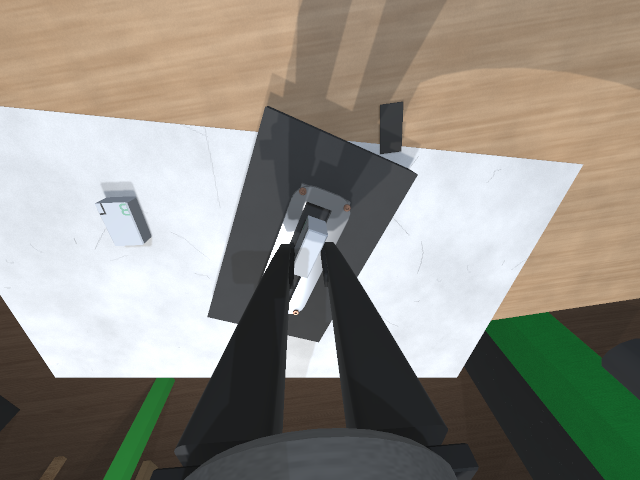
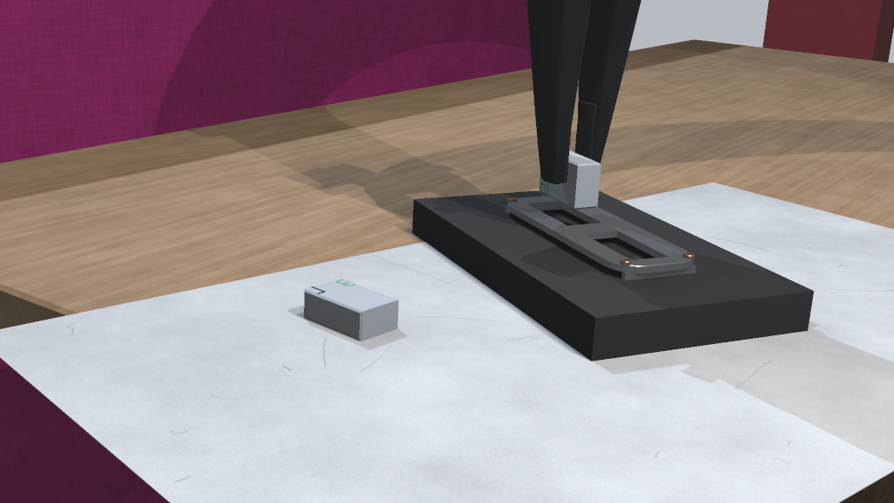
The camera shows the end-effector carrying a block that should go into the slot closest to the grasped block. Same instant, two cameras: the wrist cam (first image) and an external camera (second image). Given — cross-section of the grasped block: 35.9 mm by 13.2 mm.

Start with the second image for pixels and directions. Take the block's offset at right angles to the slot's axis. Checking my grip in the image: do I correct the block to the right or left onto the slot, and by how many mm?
Left, 1.5 mm

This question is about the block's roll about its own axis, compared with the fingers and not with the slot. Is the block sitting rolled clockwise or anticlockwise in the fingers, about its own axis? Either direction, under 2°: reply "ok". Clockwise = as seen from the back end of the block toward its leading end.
Clockwise

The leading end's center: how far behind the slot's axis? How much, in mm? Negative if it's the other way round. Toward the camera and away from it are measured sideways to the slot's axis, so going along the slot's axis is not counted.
-2.5

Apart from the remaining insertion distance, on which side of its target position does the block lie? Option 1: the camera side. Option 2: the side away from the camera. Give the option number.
1
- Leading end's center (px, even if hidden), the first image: (307, 238)
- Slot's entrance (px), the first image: (308, 230)
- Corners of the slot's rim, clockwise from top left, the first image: (306, 201), (332, 210), (310, 256), (287, 249)
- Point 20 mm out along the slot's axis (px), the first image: (309, 244)
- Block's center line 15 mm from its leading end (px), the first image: (307, 249)
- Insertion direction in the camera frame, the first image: [-0.06, -0.48, 0.87]
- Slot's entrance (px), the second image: (563, 212)
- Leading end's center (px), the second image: (567, 199)
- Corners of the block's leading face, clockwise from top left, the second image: (541, 192), (560, 190), (594, 207), (574, 209)
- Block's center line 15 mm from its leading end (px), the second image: (569, 170)
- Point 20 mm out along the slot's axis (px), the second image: (566, 174)
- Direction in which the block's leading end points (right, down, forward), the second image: [-0.04, 0.95, 0.30]
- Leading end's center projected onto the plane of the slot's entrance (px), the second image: (566, 214)
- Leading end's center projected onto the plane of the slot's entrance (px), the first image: (307, 234)
